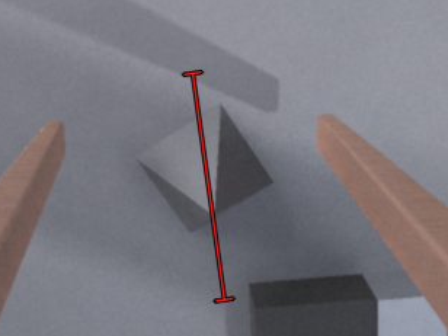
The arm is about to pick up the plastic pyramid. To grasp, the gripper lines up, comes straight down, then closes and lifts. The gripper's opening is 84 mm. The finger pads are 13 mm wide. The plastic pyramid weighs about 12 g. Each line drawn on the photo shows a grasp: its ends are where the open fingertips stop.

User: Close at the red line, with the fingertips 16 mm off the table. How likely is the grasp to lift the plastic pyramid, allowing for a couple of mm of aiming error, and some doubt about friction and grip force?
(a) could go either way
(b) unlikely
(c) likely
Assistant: b
